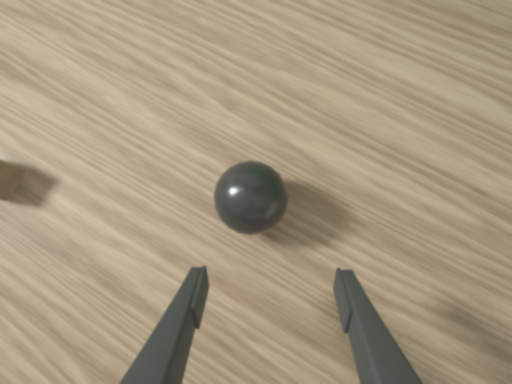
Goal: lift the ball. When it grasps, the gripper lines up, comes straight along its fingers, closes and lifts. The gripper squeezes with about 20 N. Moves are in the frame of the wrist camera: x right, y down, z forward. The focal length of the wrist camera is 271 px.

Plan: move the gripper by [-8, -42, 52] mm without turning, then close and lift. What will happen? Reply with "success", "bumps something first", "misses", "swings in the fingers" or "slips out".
success

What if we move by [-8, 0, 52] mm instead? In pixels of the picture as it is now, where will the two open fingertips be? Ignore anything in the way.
[209, 253] and [302, 255]
